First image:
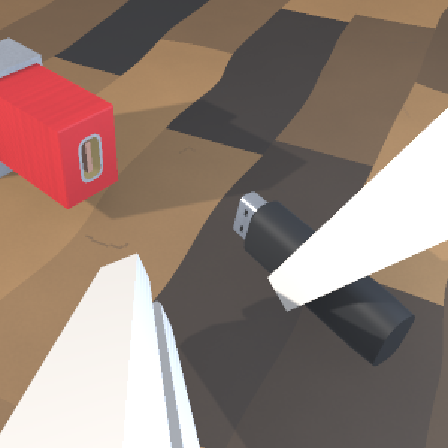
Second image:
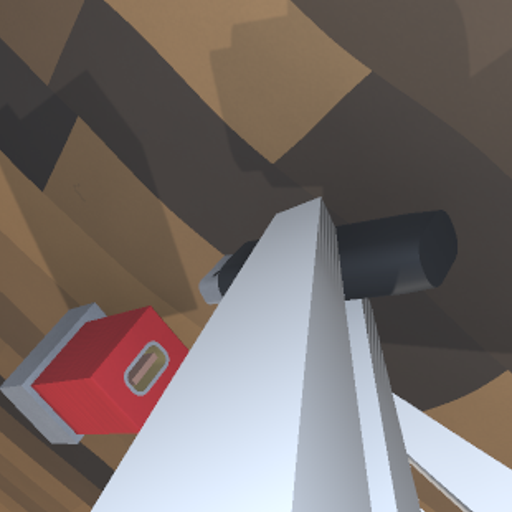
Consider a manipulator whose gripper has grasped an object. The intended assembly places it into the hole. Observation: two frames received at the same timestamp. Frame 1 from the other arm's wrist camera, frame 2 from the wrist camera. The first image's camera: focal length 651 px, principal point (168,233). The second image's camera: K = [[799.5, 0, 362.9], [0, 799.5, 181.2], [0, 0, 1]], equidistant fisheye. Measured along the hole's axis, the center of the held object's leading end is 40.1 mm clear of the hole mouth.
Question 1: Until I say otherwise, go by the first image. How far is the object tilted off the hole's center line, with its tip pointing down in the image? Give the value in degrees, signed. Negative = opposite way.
-9

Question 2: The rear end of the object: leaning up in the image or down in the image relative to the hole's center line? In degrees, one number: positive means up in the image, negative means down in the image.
-9
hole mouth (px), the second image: (146,368)

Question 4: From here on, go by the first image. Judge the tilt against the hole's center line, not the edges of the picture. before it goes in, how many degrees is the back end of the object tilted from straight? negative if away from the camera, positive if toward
+3°

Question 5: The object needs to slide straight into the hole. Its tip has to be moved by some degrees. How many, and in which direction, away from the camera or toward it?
3 degrees, toward the camera.
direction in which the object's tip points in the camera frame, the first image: [-0.59, -0.59, 0.56]
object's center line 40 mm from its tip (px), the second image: (395,254)
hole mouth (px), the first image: (90,158)
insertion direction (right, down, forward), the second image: [-0.74, 0.26, 0.63]
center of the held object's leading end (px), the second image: (217,279)
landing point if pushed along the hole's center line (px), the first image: (134,147)

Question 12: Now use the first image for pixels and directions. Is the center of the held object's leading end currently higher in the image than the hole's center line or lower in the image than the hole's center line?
higher

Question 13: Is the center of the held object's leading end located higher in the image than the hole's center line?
yes

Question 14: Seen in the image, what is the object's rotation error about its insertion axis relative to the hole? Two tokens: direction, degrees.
clockwise 6

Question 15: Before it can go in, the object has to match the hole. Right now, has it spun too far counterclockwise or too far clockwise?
clockwise
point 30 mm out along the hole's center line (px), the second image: (224,356)

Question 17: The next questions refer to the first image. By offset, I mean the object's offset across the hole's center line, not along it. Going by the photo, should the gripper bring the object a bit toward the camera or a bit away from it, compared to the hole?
A bit toward the camera, 14 mm.

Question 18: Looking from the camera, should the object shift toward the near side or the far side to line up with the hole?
Near side
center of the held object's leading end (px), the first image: (243,210)
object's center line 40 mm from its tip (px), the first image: (364,315)
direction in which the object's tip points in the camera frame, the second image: [-0.84, 0.17, 0.52]
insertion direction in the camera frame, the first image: [-0.71, -0.47, 0.53]
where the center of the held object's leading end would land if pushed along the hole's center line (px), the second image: (113,308)

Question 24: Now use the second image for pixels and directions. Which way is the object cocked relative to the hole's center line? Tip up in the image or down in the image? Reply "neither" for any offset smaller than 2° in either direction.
up

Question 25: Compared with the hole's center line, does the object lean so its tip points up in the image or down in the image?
up
